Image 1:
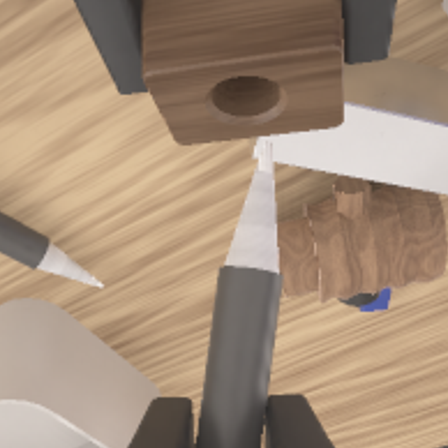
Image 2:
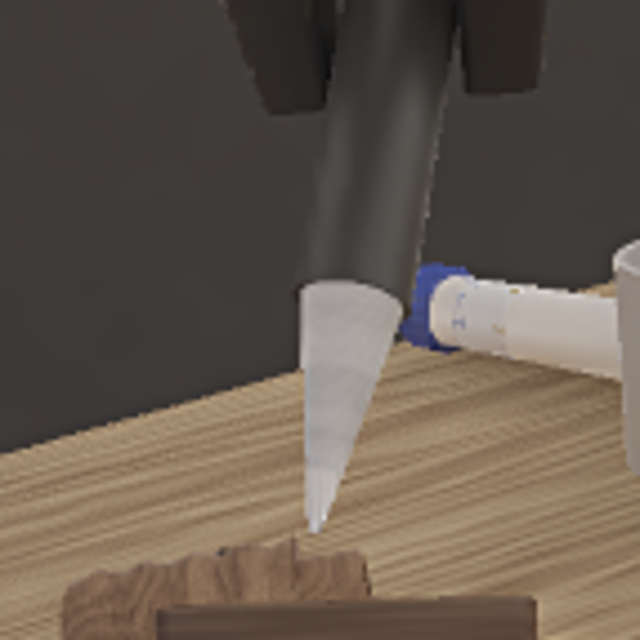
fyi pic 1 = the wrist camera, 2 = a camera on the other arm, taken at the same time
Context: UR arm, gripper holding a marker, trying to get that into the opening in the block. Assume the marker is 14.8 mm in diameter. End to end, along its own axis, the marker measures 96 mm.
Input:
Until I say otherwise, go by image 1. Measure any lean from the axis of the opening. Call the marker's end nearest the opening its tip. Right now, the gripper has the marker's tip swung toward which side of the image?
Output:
Right
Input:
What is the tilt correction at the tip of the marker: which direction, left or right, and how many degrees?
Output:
Left, 10°
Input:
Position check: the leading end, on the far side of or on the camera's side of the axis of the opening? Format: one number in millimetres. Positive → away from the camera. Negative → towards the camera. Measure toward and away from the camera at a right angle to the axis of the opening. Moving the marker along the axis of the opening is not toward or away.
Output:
2.1
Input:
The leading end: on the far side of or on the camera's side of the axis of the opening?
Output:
far side
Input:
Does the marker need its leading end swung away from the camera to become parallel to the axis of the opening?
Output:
yes
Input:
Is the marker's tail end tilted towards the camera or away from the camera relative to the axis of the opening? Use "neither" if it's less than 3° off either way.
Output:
away
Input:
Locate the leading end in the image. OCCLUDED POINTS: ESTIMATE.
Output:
[268, 141]
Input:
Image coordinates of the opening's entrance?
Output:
[246, 102]
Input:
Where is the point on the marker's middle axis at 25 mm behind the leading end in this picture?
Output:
[253, 253]
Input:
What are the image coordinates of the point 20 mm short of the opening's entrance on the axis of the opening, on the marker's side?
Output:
[248, 187]
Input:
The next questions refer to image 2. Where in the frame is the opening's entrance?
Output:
[352, 599]
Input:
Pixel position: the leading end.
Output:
[314, 532]
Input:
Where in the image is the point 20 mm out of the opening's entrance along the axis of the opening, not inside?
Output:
[347, 431]
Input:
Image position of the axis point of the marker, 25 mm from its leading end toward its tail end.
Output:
[346, 336]
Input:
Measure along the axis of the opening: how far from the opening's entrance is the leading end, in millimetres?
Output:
8.3 mm
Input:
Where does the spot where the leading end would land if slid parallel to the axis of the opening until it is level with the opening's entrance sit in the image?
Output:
[316, 600]
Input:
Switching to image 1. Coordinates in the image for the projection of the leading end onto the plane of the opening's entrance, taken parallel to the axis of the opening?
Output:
[267, 107]
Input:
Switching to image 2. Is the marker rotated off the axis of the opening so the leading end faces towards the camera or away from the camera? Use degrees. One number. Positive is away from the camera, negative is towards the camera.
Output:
-8
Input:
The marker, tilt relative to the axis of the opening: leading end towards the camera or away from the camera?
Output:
towards
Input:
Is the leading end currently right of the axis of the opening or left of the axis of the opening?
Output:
left
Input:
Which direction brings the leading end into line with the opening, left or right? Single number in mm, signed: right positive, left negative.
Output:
4.3
